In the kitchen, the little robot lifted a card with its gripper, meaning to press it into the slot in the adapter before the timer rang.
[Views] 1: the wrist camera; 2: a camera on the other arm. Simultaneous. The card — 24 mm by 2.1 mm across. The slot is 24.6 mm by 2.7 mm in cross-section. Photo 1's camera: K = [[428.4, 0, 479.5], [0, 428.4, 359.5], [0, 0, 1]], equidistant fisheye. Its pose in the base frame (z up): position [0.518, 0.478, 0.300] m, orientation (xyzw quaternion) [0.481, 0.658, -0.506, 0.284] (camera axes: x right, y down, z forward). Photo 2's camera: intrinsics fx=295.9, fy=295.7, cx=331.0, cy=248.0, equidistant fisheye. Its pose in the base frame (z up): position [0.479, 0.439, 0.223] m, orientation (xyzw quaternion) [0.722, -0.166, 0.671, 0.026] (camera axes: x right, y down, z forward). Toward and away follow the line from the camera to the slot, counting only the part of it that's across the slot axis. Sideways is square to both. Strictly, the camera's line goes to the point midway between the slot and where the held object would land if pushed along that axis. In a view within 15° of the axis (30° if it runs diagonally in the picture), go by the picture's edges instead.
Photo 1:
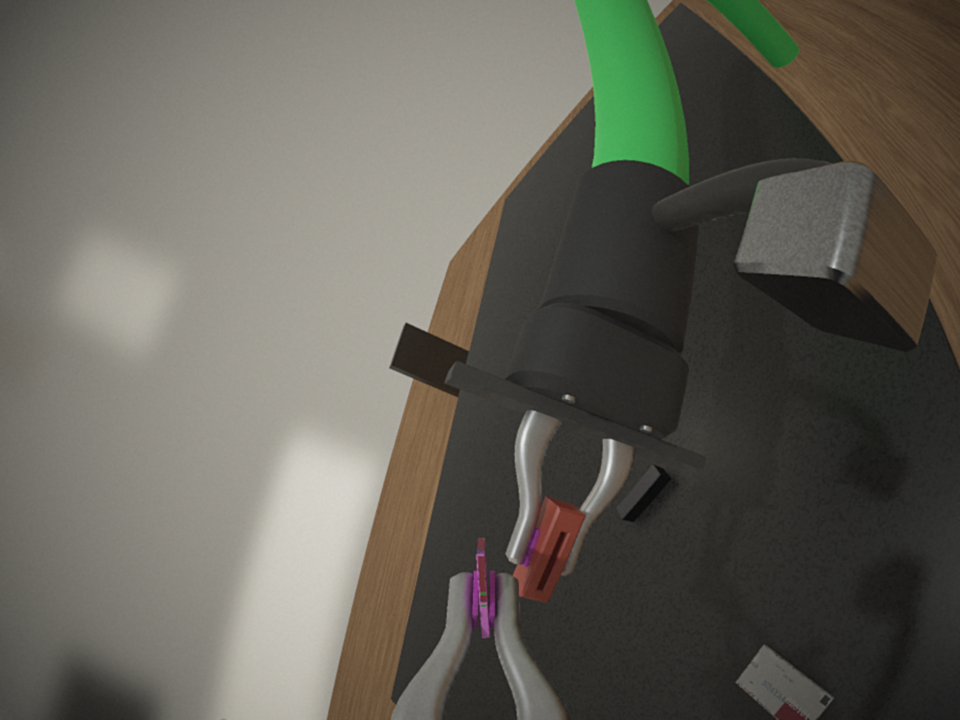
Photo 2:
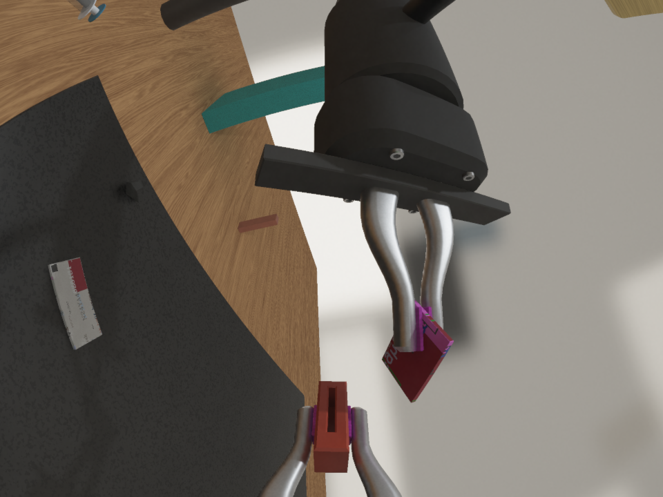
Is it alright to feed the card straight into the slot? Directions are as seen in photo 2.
No. Swing the card's tail end 14° left and 6° to the far side, pivoting on its leading end. Twist it 24° clockwise, as seen from its tail end. Shift the card 24.5 mm left and 11.0 mm to the near side. Then guide it straight in.
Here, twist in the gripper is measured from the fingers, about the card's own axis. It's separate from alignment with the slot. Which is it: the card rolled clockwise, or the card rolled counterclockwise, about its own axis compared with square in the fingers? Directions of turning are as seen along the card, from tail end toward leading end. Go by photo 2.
counterclockwise
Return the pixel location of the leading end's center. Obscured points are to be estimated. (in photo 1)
(483,571)
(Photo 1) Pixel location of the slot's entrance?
(552,562)
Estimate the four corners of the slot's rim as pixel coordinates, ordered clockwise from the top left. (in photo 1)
(561,532), (568,533), (543,591), (536,590)
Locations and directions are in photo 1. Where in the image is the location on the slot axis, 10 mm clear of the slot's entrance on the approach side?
(561,573)
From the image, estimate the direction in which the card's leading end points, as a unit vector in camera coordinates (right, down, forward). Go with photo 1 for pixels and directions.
[0.01, 0.26, 0.96]
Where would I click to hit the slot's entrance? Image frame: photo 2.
(331,407)
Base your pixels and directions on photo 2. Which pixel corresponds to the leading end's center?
(397,380)
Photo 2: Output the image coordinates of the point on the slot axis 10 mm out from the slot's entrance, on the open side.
(332,389)
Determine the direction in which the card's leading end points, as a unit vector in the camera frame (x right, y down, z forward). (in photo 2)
[-0.23, 0.89, 0.40]
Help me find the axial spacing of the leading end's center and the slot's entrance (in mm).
7.8 mm
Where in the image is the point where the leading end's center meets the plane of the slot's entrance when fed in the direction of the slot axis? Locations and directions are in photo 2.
(395,393)
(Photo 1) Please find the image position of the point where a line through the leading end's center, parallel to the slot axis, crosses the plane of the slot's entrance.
(480,563)
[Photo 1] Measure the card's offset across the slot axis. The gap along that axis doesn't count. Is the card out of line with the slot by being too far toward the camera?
Yes
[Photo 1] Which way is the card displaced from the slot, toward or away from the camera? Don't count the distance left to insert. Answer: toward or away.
toward
